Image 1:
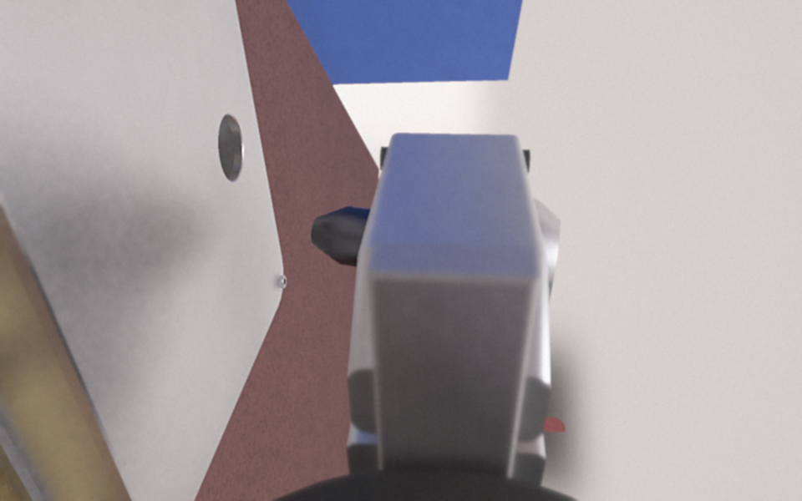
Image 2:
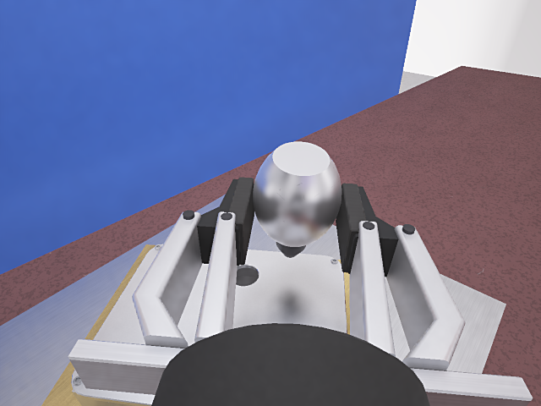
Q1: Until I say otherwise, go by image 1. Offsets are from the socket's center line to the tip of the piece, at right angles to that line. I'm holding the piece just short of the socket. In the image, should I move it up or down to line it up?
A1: up

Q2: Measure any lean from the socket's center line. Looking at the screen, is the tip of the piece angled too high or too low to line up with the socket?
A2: Too high

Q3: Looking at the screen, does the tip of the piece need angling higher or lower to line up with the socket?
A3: Lower

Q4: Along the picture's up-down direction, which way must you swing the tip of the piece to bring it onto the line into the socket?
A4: Downward

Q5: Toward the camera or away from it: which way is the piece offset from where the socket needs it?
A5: Away

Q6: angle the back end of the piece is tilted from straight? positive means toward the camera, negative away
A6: +6°

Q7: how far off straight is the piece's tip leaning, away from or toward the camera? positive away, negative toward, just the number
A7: +6°

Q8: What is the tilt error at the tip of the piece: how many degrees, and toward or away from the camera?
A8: 6° away from the camera
